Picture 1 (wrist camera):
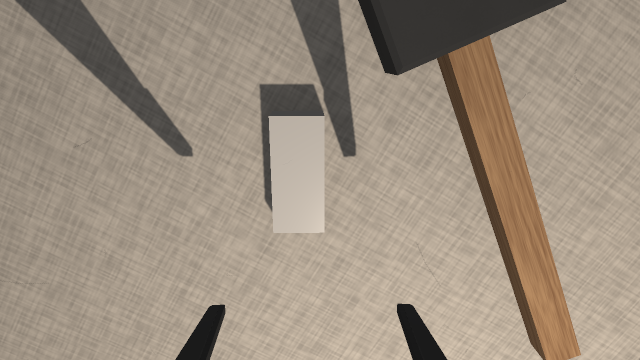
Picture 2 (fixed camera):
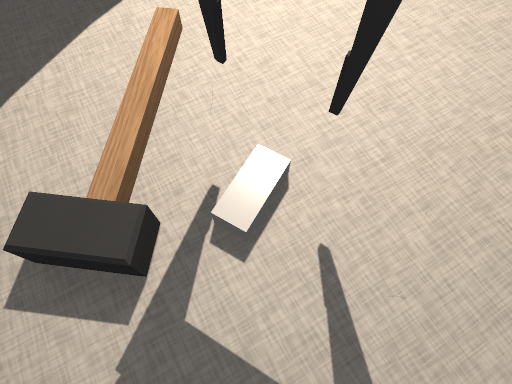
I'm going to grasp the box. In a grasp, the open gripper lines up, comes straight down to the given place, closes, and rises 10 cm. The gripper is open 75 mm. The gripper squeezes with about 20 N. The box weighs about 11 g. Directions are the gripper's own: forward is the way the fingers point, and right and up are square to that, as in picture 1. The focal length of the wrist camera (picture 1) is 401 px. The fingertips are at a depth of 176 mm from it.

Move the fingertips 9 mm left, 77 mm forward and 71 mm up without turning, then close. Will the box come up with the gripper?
Yes.

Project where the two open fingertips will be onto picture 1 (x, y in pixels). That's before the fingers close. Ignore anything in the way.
(230, 119) and (361, 120)

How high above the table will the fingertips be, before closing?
6 mm

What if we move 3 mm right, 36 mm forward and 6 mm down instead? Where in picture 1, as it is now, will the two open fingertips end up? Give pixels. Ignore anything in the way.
(245, 276) and (387, 276)

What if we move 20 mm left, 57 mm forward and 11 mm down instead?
(212, 266) and (341, 265)

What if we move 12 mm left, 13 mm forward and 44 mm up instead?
(197, 204) and (369, 204)

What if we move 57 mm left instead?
(93, 309) and (266, 308)

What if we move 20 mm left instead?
(178, 308) and (351, 307)

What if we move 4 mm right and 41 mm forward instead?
(249, 262) and (388, 261)

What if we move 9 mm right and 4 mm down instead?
(247, 316) and (417, 315)
